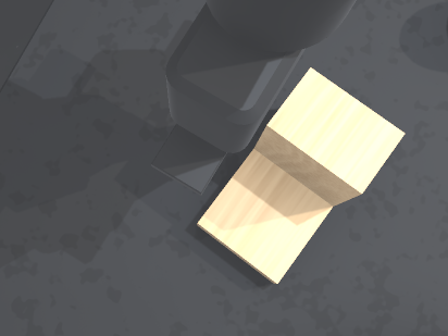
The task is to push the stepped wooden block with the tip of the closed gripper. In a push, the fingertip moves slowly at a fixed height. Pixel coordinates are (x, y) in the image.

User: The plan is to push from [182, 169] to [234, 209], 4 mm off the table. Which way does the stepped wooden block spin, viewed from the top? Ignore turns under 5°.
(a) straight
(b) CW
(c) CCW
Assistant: c

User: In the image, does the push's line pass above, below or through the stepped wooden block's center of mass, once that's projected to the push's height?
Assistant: Below it

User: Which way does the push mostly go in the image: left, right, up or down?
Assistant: right
